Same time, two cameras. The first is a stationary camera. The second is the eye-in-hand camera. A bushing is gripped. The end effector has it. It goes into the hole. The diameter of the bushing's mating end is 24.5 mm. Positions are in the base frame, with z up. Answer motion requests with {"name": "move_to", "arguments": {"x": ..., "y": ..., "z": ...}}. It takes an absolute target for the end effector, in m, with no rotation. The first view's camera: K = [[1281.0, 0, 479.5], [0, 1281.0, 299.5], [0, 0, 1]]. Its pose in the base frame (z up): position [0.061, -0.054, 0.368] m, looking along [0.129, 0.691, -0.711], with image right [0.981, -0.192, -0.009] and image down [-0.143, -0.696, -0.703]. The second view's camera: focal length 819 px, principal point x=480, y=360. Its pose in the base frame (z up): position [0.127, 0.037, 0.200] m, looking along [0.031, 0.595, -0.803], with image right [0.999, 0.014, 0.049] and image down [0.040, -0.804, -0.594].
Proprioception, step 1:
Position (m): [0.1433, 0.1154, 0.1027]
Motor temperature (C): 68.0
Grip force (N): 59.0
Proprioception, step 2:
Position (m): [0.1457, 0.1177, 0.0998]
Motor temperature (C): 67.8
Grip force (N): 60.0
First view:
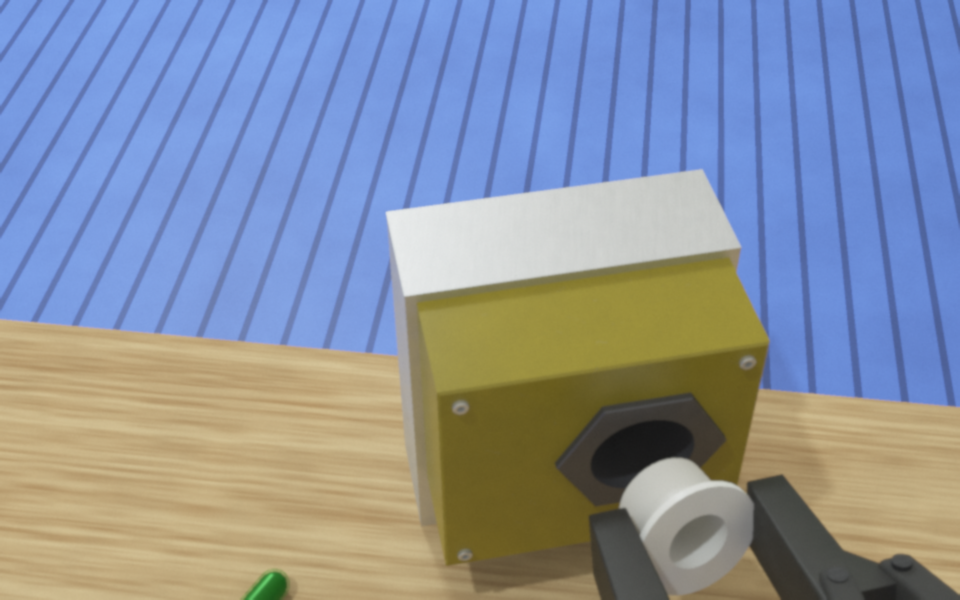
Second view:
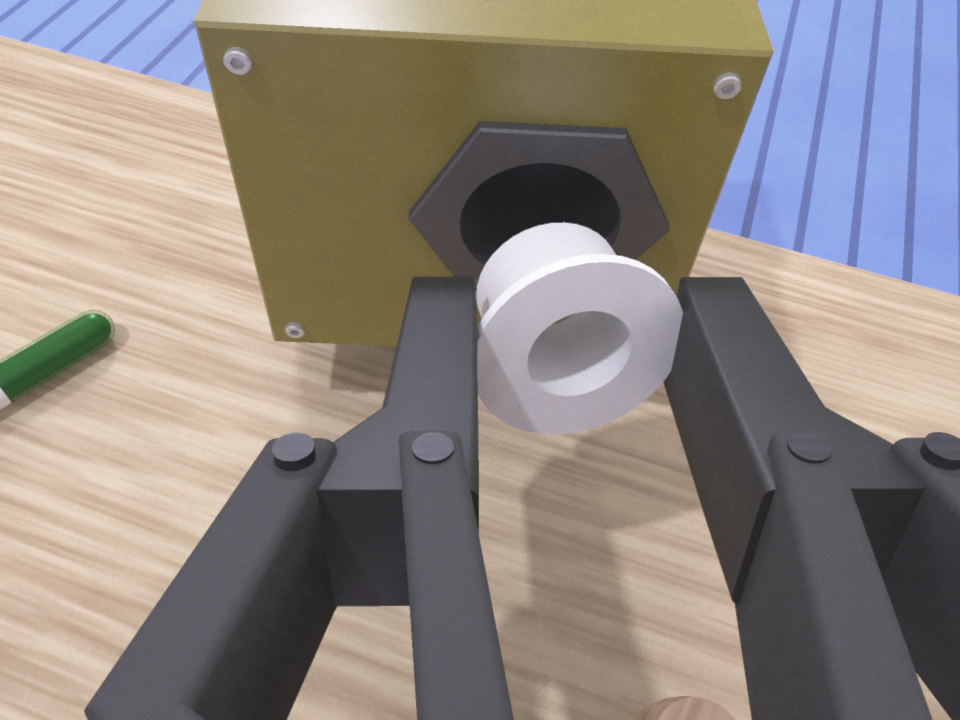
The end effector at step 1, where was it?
[0.1433, 0.1154, 0.1027]
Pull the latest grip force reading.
60.0 N
